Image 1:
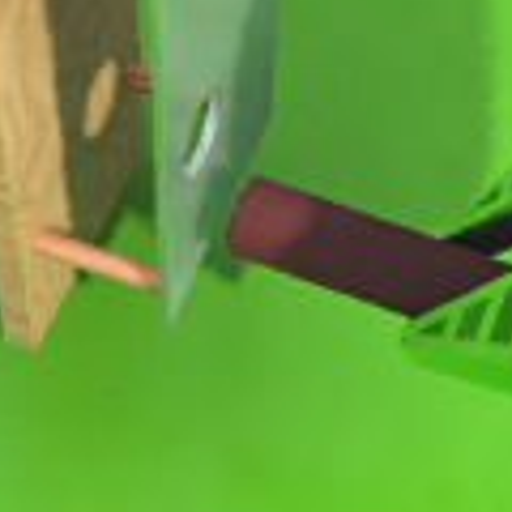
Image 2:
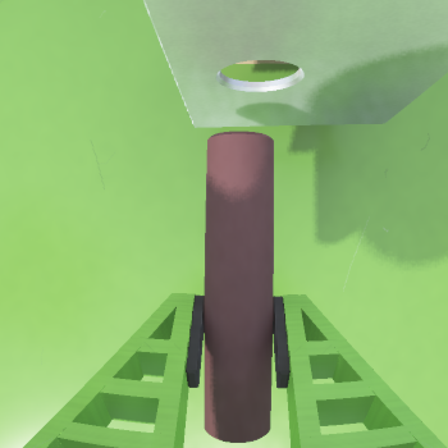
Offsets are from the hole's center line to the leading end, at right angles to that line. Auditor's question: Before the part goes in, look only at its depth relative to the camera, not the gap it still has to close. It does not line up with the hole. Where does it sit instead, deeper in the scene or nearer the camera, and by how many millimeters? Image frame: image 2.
Deeper in the scene, 14.9 mm
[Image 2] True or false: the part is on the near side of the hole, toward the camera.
False
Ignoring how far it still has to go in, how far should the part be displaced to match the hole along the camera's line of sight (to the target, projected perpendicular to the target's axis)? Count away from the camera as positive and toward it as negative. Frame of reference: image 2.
-14.9 mm
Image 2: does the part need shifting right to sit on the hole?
yes
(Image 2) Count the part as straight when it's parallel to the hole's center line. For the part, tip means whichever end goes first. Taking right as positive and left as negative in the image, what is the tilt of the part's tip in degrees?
2°
